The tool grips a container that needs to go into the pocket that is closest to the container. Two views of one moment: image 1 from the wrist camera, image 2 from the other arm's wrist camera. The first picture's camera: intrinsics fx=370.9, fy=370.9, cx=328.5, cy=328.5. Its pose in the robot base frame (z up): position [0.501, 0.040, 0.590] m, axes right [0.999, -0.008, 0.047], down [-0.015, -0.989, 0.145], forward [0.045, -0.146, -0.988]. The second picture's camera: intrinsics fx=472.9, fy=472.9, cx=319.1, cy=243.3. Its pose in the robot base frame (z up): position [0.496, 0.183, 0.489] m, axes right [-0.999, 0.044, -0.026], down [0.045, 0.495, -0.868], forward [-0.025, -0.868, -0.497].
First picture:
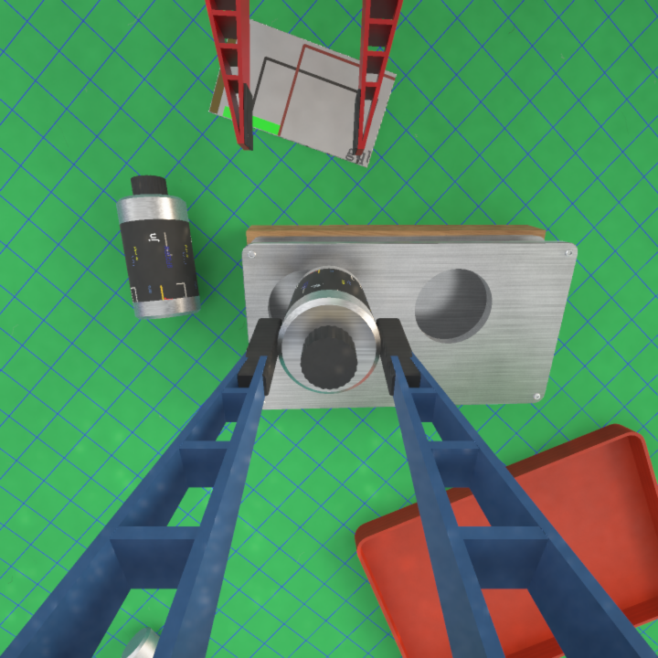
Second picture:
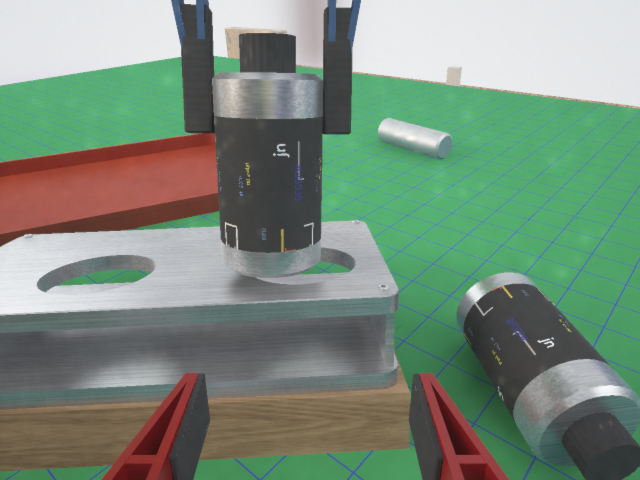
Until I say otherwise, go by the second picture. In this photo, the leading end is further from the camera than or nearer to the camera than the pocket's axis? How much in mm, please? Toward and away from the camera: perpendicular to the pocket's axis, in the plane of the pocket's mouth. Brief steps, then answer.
The second picture: leading end at (272, 261), pocket at (301, 263)
The first picture: leading end at (328, 300), pocket at (307, 309)
Let g be the gap along the axis, d the offset away from the second picture's camera, and s the offset to the right in the second picture
s ≈ -11.7 mm
In the second picture it looks 1.5 mm out along the axis: 0.94 g + 0.34 d + 0.01 s = 1.5
In the first picture it looks -5.0 mm out along the axis: 0.3 g + 0.95 d + 0.08 s = -5.0
Solving: g = 3.7 mm, d = -5.4 mm
=> nearer, 5.4 mm
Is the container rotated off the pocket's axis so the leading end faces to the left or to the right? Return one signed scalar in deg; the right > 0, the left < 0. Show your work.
Leading end at (272, 261)
50 mm back along its center line: (269, 129)
If it were straight, that would be at (262, 129)
The difference has a component of 6.5 px to the right
At about 2.81 px/mm, that's 6.5 / 2.81 = 2.3 mm
Its tail end leans asin(2.3 / 50) = 3° that way, so its leading end points to the left
=> -3
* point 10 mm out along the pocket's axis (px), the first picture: (307, 315)
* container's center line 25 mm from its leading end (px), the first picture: (328, 314)
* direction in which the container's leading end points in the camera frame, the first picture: [0.00, -0.33, 0.94]
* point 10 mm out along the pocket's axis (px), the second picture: (300, 240)
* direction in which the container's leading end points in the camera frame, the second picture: [-0.01, 0.95, 0.32]
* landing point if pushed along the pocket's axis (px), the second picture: (272, 270)
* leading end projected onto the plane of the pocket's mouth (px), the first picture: (328, 298)
